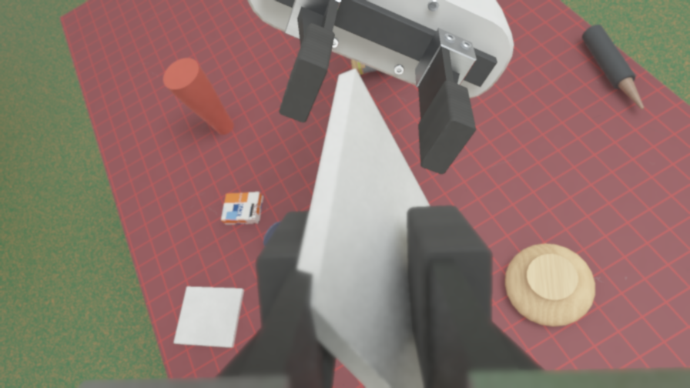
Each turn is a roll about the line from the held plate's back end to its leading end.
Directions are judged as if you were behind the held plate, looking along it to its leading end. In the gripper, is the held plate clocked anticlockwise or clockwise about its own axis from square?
anticlockwise
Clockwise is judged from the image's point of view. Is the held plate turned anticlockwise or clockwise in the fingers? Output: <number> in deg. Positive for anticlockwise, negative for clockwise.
+23
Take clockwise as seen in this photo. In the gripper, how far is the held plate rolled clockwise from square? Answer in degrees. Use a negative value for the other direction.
-23
